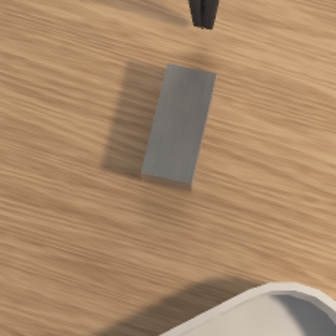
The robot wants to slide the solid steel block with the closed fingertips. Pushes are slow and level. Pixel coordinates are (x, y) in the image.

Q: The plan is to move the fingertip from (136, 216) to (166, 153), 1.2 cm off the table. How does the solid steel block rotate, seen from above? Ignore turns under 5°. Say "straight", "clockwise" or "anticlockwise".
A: straight
